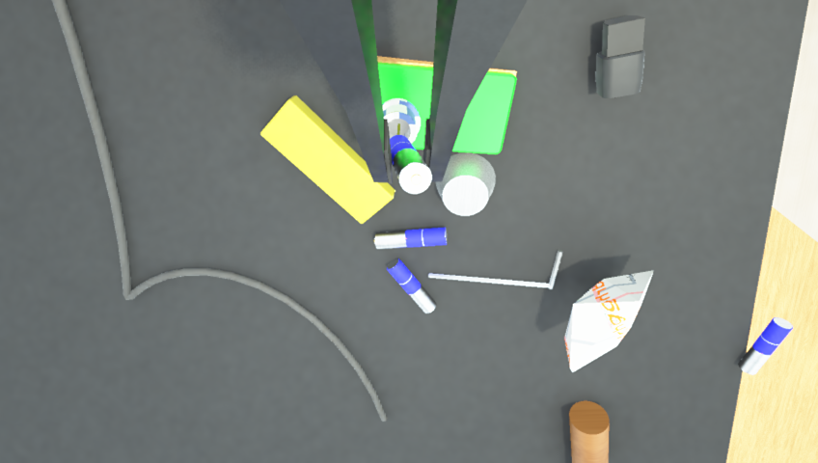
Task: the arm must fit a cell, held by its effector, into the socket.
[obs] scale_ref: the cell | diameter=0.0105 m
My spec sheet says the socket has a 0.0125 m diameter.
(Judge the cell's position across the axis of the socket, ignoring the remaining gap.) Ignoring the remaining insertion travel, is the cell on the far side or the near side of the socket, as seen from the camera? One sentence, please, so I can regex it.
It is on the near side.

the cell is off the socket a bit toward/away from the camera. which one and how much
toward, 2.2 mm

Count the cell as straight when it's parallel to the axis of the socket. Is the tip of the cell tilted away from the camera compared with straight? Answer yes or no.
yes

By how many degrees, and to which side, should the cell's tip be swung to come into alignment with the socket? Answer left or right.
7 degrees, right

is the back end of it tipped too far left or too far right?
right

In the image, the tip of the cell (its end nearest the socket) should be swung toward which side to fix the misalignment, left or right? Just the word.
right
